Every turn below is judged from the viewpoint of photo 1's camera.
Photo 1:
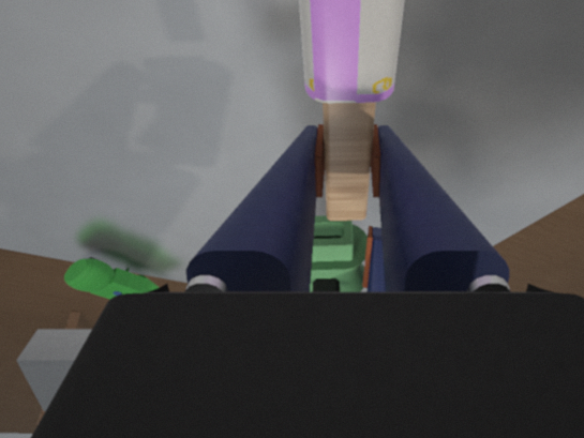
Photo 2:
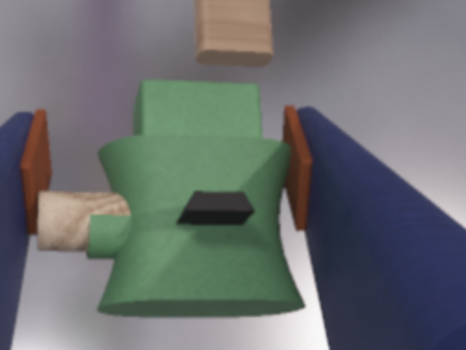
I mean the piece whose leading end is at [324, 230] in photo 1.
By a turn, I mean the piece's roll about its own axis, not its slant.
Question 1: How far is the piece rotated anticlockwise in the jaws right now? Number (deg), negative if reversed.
9

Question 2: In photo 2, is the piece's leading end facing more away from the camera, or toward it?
Away

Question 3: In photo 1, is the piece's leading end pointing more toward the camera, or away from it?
Toward

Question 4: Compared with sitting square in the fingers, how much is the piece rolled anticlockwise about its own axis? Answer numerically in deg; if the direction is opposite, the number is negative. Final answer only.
9
